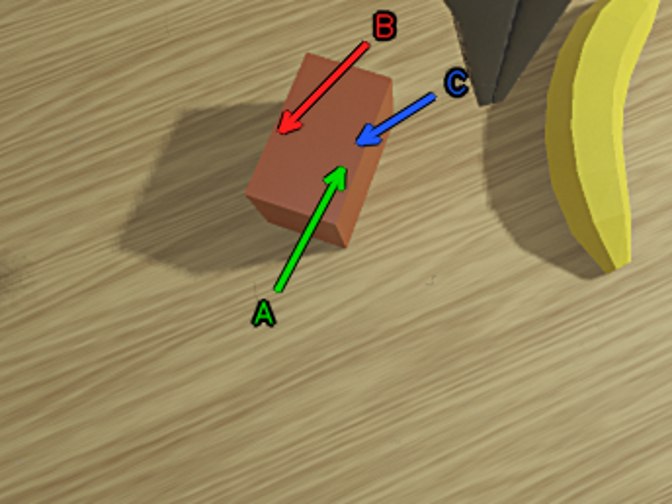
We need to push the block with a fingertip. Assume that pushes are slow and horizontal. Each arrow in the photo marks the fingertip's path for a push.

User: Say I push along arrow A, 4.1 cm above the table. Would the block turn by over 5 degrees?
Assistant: Yes.
